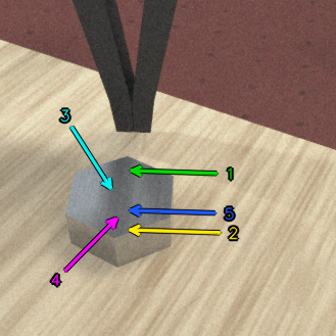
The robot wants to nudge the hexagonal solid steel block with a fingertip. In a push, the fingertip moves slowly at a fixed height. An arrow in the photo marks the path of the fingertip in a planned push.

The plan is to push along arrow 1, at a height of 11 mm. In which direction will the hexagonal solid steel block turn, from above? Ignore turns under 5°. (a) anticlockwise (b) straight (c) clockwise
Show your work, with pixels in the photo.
The push goes from (216, 173) to (132, 170).
In the photo, it goes mostly left.
The center of mass is at (122, 209).
The push's line passes above the center of mass.
Pushing left, above the center of mass, turns it counterclockwise.
Answer: a
